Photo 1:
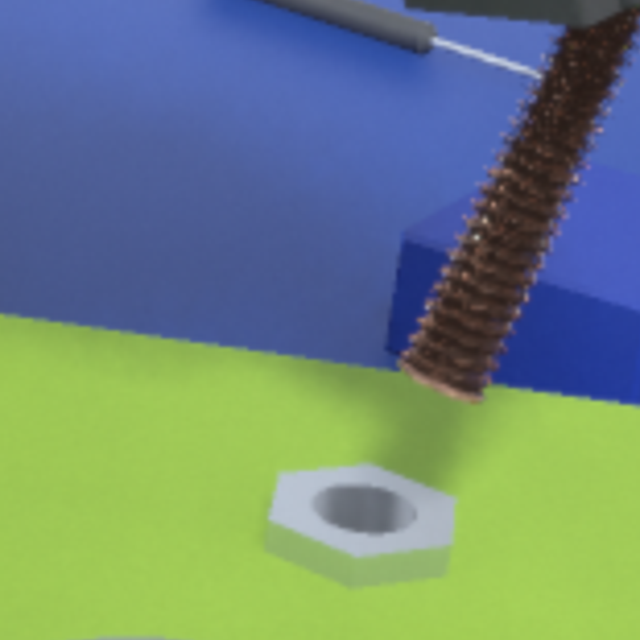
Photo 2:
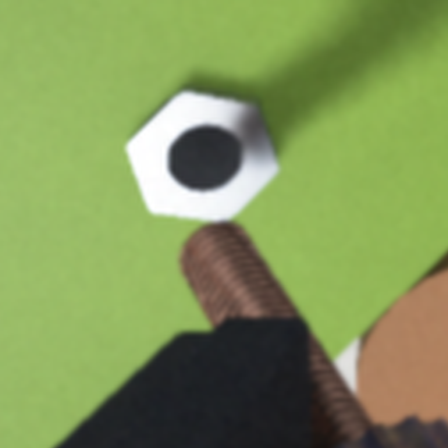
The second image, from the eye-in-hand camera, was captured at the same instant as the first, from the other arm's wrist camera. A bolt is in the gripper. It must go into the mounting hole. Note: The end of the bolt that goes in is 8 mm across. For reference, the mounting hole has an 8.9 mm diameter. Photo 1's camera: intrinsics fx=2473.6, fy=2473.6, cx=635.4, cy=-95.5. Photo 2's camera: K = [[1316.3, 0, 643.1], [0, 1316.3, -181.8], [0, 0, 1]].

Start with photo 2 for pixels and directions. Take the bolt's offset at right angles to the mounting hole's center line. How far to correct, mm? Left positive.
2.2 mm

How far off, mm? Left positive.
-2.2 mm

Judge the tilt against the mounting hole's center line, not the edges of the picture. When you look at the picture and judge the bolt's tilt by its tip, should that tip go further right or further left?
The tip should go further right.

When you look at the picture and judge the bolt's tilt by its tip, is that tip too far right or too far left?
The tip is too far left.

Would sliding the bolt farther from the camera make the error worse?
Yes
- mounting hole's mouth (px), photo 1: [364, 508]
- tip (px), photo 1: [439, 384]
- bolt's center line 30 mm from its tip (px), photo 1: [592, 49]
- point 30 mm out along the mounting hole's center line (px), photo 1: [418, 168]
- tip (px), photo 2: [213, 250]
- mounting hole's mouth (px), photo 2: [204, 158]
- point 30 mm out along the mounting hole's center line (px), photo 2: [184, 302]
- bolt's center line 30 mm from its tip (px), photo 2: [312, 414]
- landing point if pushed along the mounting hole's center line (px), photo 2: [219, 193]
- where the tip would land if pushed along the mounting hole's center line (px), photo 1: [416, 527]

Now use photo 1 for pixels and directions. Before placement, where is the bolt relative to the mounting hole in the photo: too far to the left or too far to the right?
It's too far to the right.

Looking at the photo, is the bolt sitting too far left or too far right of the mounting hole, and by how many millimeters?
Too far right, 4.5 mm
